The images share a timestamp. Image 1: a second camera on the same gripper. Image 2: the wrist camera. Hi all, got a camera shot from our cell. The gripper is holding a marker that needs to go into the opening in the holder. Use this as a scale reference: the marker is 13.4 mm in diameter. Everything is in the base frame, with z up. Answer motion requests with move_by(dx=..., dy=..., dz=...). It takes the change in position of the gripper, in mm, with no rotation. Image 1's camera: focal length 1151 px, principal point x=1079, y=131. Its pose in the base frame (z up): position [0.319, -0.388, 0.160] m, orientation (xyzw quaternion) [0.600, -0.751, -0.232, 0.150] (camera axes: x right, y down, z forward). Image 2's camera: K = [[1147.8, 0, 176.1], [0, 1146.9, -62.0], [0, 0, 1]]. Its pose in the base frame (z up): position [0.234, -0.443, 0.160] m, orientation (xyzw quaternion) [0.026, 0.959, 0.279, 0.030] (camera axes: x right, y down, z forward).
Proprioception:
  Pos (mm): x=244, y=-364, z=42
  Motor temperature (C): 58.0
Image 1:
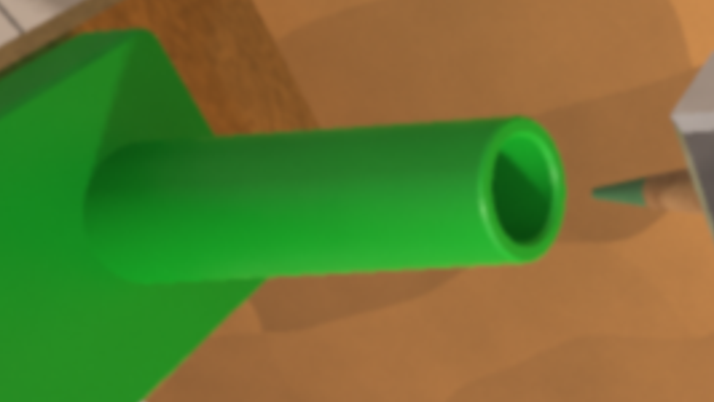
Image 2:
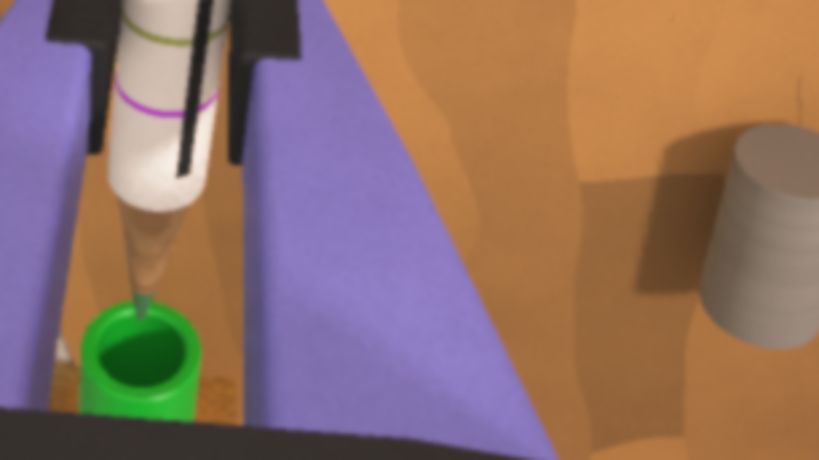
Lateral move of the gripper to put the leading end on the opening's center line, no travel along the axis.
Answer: move_by(dx=0, dy=0, dz=-3)
